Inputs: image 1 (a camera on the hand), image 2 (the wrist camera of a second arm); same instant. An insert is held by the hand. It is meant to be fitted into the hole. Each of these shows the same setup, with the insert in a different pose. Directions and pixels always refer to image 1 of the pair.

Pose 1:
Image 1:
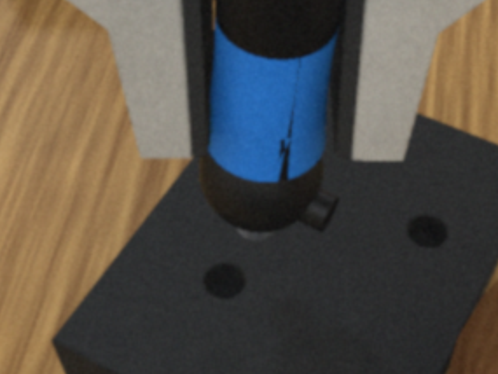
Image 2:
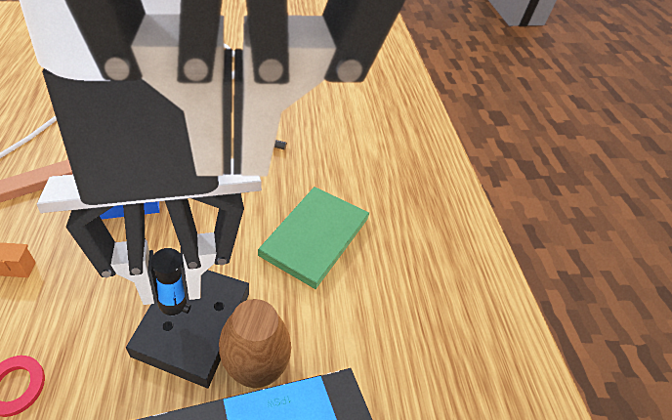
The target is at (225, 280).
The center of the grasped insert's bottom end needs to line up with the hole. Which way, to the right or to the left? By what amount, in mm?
5.0 mm left

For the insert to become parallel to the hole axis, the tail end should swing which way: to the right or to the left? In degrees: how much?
3.7 degrees left

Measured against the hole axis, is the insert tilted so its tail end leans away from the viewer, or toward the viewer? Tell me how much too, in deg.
1.5 degrees toward

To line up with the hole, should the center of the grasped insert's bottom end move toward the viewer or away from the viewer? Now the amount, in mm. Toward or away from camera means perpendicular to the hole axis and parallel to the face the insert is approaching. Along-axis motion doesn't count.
3.7 mm toward

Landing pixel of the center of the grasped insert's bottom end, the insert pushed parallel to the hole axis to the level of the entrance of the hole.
(256, 259)

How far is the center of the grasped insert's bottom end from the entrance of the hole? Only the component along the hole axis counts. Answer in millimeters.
9.6 mm

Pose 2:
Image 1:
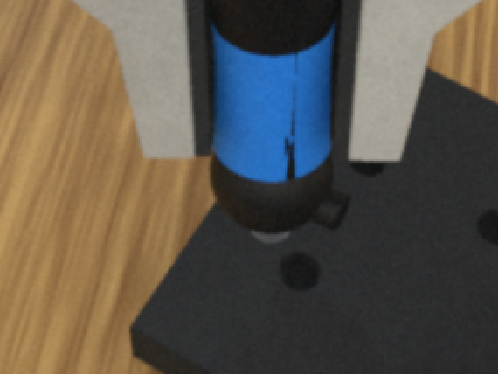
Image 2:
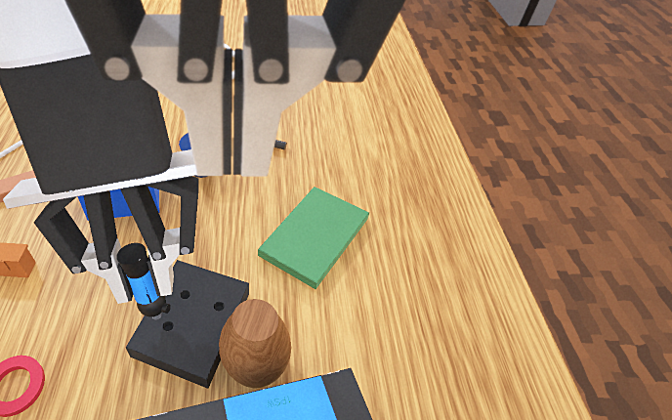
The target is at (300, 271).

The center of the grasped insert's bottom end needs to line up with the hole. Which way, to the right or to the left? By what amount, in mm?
6.2 mm right

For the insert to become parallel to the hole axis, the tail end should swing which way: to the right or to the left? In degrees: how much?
7.7 degrees right

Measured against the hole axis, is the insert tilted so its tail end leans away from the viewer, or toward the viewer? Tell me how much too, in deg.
7.2 degrees away

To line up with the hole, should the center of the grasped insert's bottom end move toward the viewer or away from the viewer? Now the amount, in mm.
2.0 mm toward

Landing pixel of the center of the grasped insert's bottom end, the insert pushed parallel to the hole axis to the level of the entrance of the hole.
(265, 249)

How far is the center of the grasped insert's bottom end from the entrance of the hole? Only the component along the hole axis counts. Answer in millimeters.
8.0 mm

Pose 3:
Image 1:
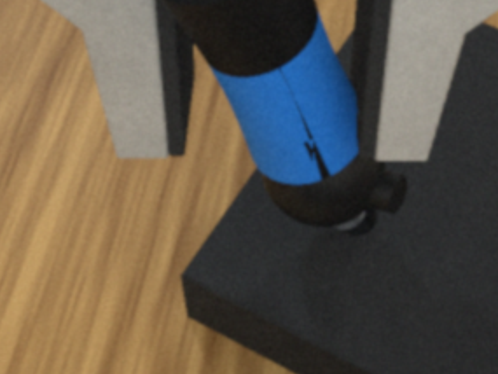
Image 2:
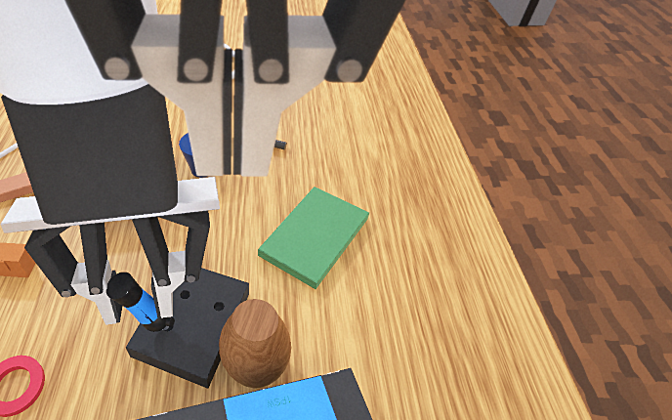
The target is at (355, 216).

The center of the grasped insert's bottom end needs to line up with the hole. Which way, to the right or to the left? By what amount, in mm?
1.6 mm right

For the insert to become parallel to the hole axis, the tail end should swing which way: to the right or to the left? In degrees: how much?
17.4 degrees right

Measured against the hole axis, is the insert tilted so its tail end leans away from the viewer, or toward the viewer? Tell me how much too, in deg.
4.8 degrees toward

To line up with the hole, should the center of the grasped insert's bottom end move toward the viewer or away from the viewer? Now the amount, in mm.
0.3 mm away

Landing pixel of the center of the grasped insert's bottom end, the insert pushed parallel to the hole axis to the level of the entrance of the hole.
(344, 216)

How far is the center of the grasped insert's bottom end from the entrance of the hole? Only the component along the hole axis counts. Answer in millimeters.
1.1 mm

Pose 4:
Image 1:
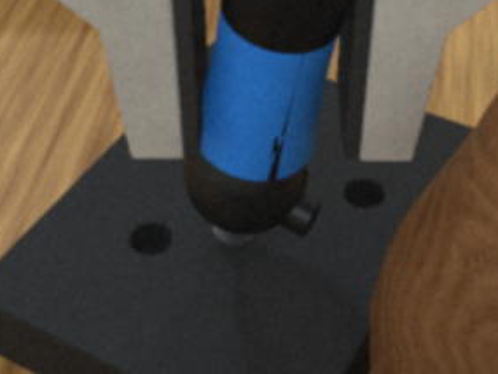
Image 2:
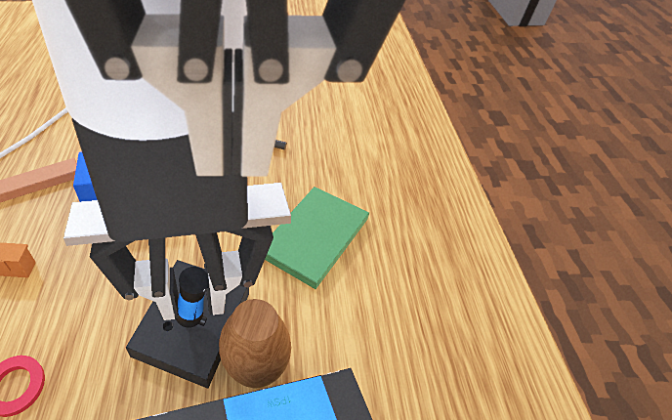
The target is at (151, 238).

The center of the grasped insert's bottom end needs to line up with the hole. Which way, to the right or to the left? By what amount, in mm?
12.3 mm left

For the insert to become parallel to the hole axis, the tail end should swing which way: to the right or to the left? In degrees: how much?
8.5 degrees left

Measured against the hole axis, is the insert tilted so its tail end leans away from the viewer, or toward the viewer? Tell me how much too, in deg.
7.2 degrees toward

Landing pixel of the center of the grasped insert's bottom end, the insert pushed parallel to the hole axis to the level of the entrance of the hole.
(233, 236)

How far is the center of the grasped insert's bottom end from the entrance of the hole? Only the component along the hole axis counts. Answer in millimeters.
1.7 mm

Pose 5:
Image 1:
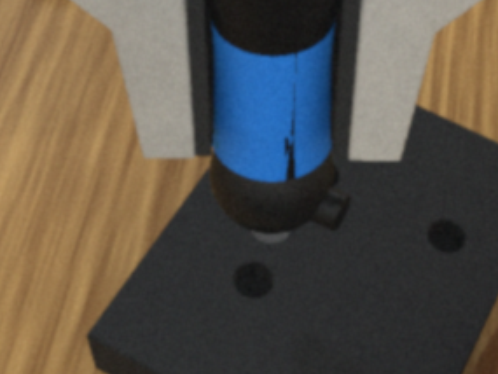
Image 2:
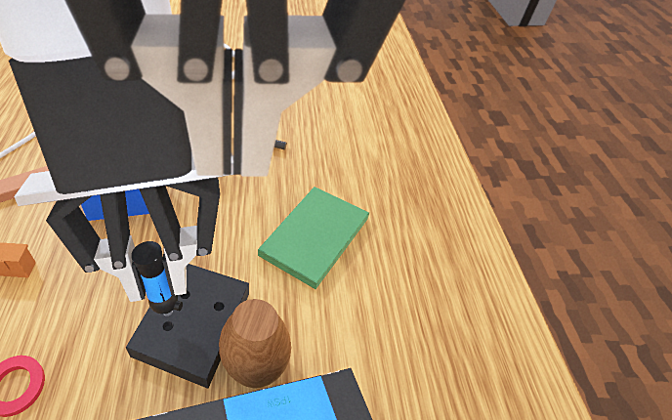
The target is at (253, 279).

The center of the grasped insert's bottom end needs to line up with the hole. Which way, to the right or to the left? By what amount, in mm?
1.6 mm left

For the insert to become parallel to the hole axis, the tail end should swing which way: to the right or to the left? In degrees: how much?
4.0 degrees right

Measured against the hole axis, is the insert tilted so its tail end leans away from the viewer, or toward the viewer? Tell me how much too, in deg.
4.1 degrees away

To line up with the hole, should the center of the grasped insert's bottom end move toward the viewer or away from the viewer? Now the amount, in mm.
2.2 mm toward

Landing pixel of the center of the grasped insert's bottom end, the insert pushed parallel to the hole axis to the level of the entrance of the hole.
(265, 269)

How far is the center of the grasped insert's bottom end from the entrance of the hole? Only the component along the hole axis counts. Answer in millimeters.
13.7 mm

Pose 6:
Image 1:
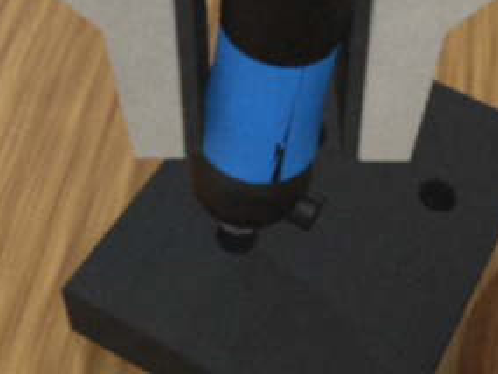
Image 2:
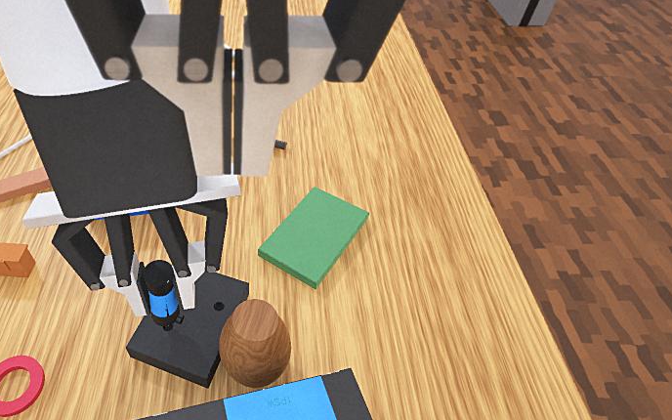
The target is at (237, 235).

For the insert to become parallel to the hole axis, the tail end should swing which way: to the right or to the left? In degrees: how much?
3.5 degrees left

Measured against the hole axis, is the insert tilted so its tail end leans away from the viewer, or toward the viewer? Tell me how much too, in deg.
0.9 degrees toward

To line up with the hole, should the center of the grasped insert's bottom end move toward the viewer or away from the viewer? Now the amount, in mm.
0.0 mm

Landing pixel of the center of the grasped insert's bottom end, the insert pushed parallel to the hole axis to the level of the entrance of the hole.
(237, 235)

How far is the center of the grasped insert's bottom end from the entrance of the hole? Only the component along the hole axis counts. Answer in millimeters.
5.1 mm
